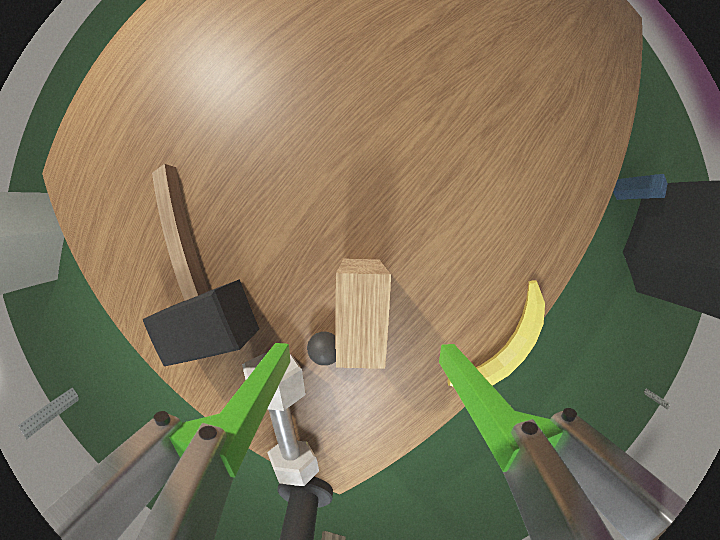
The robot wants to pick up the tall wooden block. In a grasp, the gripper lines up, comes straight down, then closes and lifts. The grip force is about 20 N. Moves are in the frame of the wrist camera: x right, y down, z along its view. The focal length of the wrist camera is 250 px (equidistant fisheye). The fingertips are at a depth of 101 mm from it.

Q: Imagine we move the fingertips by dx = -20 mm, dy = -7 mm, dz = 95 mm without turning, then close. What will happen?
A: A finger hits the tall wooden block on the way in.

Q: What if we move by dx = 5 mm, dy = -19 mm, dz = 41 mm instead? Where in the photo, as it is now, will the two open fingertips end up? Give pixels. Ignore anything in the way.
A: [316, 299] and [428, 300]

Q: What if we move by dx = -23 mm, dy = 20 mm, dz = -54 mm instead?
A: [181, 456] and [406, 487]
